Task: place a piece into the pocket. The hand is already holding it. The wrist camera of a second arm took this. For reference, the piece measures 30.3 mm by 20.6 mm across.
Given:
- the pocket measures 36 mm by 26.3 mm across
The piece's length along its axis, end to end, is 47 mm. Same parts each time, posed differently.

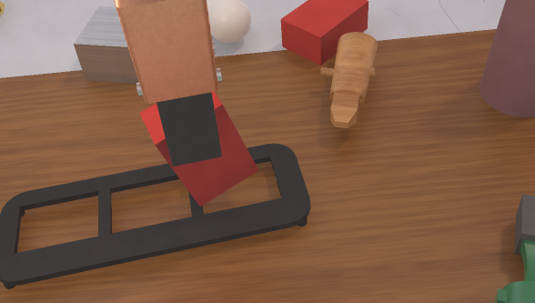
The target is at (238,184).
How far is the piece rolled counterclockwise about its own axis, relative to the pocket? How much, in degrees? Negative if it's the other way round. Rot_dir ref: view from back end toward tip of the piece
13.9
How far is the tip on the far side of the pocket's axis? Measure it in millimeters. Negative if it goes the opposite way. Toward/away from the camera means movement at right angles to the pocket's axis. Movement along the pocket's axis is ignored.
-0.9
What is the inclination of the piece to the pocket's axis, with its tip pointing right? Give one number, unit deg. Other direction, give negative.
14.3
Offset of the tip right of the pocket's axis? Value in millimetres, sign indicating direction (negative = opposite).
-7.0
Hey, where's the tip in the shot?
(221,173)
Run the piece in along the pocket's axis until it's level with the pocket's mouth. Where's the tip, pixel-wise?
(223,188)
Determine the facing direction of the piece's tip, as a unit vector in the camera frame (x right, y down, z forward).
[0.29, 0.64, 0.71]
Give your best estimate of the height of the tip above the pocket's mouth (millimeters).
10.5 mm

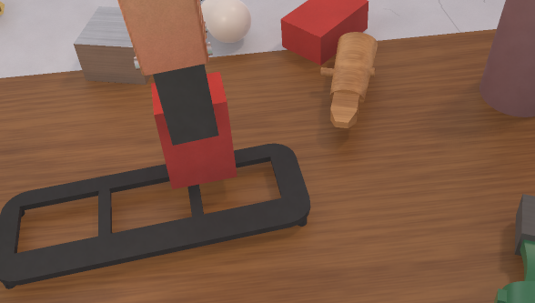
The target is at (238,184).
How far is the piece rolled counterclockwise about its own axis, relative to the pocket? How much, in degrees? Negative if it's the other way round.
0.0
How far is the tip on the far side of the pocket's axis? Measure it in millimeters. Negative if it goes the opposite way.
11.5
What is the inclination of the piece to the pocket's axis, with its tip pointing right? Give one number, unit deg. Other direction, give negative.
-0.5
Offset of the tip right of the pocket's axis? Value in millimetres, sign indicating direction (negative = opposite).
-15.3
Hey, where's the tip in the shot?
(202,167)
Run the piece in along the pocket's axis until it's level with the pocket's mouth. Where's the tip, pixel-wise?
(203,172)
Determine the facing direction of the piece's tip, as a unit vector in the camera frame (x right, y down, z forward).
[0.05, 0.76, 0.65]
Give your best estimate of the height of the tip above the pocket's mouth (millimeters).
3.6 mm

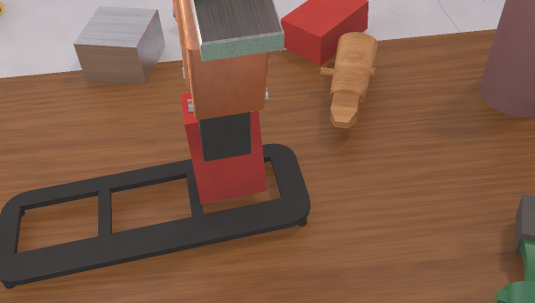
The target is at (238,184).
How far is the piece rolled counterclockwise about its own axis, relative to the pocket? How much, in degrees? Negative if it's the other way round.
0.0
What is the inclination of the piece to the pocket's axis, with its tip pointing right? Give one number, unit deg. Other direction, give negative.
0.0
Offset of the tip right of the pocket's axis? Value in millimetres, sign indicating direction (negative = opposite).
-3.3
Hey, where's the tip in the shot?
(230,181)
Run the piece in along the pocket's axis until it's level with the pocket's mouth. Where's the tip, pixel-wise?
(231,185)
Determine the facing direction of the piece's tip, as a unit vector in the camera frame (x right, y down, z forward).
[0.07, 0.80, 0.60]
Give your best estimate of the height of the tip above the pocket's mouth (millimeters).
2.5 mm

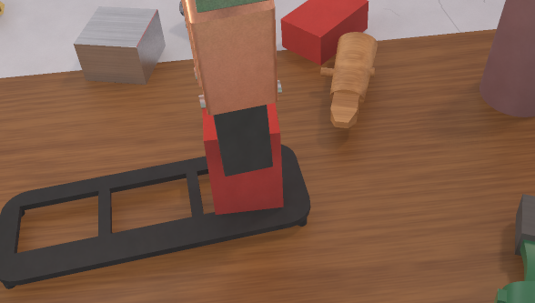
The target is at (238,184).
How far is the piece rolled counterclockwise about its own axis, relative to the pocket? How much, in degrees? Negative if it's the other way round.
-5.6
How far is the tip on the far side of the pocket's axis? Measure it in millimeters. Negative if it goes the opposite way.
-7.5
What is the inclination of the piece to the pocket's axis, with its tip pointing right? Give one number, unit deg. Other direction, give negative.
-1.2
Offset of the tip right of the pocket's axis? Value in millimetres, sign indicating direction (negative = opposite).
3.7
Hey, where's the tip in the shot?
(247,193)
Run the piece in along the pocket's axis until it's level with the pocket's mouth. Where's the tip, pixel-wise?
(248,195)
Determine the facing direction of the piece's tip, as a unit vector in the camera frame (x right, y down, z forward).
[0.04, 0.75, 0.66]
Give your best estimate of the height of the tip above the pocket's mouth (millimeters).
1.8 mm

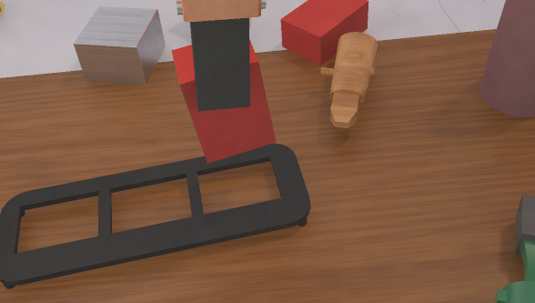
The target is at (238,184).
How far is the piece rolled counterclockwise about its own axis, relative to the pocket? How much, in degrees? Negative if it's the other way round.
3.0
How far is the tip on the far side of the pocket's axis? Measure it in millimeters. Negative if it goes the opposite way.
0.3
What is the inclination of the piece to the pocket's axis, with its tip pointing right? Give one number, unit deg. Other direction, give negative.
5.4
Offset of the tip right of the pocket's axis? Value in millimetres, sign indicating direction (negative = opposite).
2.3
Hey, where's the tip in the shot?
(236,135)
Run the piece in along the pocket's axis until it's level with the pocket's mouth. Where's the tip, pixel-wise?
(243,182)
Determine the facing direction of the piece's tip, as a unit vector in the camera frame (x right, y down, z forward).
[0.14, 0.70, 0.70]
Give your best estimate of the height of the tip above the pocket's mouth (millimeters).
31.3 mm

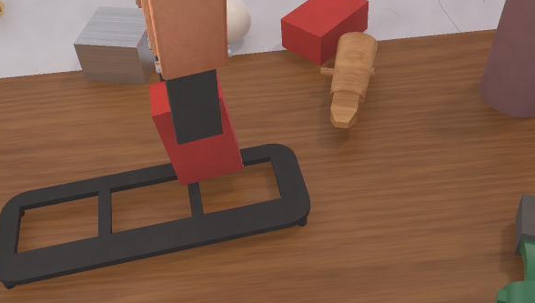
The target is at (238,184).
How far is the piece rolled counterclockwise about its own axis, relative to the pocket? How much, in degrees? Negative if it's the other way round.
-0.6
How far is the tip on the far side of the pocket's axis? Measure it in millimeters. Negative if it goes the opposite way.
15.3
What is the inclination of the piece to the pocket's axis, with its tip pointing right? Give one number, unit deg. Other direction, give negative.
6.3
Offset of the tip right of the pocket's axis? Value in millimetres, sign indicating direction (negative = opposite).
-11.4
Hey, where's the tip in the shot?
(210,161)
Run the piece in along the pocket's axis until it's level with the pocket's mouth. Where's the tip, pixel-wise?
(210,164)
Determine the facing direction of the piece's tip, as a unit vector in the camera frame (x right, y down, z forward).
[0.17, 0.73, 0.67]
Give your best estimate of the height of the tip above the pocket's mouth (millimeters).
1.9 mm

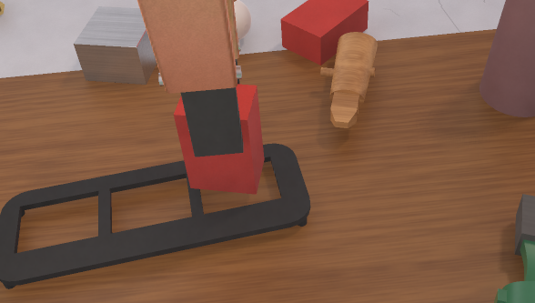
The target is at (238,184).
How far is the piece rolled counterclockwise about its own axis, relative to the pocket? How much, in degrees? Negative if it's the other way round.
-21.4
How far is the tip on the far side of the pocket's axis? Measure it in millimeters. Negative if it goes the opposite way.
1.3
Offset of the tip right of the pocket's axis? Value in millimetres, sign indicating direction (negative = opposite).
-3.9
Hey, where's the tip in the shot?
(228,173)
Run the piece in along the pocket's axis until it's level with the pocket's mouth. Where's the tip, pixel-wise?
(229,183)
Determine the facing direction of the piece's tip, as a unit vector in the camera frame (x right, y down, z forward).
[0.06, 0.74, 0.67]
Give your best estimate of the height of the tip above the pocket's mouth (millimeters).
6.9 mm

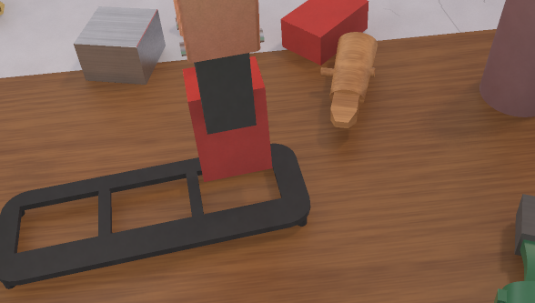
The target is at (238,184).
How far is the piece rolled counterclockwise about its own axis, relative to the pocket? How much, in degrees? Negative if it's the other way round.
0.0
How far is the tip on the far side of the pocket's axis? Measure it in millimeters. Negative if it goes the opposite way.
0.0
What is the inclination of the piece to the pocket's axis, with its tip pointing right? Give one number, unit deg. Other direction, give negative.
0.0
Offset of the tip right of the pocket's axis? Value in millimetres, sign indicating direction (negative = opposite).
0.0
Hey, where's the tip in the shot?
(234,158)
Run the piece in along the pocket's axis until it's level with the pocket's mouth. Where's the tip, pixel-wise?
(238,184)
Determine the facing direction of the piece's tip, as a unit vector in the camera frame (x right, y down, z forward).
[0.06, 0.75, 0.65]
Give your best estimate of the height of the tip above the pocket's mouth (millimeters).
17.6 mm
